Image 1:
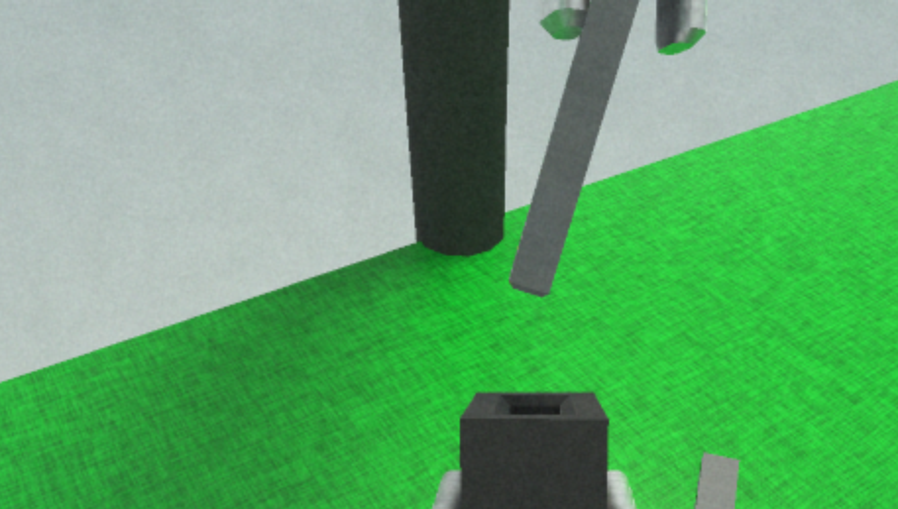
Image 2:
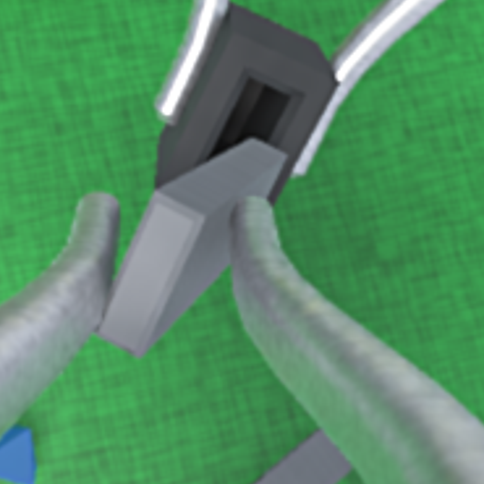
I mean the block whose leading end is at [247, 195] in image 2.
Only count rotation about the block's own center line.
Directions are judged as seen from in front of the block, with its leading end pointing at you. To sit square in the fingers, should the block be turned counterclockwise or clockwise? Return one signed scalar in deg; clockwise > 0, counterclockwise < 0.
23

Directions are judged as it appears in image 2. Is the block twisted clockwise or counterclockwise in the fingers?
clockwise

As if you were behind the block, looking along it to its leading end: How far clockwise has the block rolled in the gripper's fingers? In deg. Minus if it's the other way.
23

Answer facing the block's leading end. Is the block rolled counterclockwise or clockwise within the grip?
counterclockwise
